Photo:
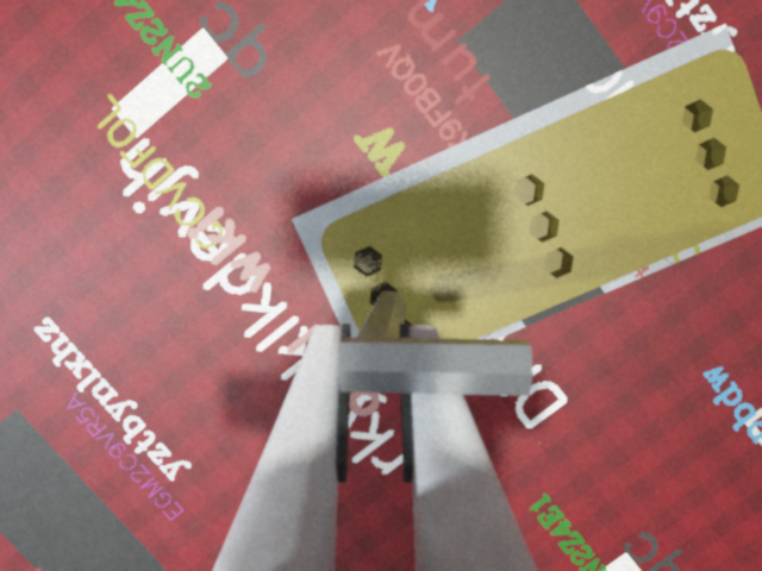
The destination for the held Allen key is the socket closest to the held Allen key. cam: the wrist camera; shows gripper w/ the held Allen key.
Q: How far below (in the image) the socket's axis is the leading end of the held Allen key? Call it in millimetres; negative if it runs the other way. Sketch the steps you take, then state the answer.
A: Tip at [390, 305], socket at [383, 296]
Gap along the axis ≈ 18.7 mm
Pushed straight in, it lands at [389, 296]
Its miss has a component of 0.6 px toward the top of the picture
Scale that way ≈ 2.93 px/mm
Offset = 0.6 / 2.93 = 0.2 mm
Answer: -0.2
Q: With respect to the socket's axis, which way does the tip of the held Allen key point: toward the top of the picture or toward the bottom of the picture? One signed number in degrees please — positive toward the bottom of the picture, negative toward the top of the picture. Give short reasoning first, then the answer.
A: Tip at [390, 305]
50 mm back along its center line: [379, 335]
If it were straight, that would be at [395, 342]
The difference has a component of 6.6 px toward the top of the picture
At about 4.42 px/mm, that's 6.6 / 4.42 = 1.5 mm
Its rear end leans asin(1.5 / 50) = 2° that way, so its tip points toward the bottom of the picture
Answer: 2
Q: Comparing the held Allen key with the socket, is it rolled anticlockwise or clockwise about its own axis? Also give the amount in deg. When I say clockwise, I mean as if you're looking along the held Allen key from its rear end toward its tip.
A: 24° clockwise
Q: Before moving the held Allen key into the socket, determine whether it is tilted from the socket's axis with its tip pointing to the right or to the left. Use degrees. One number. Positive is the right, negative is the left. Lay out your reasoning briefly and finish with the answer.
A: Tip at [390, 305]
50 mm back along its center line: [379, 335]
If it were straight, that would be at [395, 342]
The difference has a component of 15.2 px to the left
At about 4.52 px/mm, that's 15.2 / 4.52 = 3.4 mm
Its rear end leans asin(3.4 / 50) = 4° that way, so its tip points to the right
Answer: 4
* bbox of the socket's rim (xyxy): [369, 281, 398, 311]
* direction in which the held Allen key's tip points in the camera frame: [0.07, -0.11, 0.99]
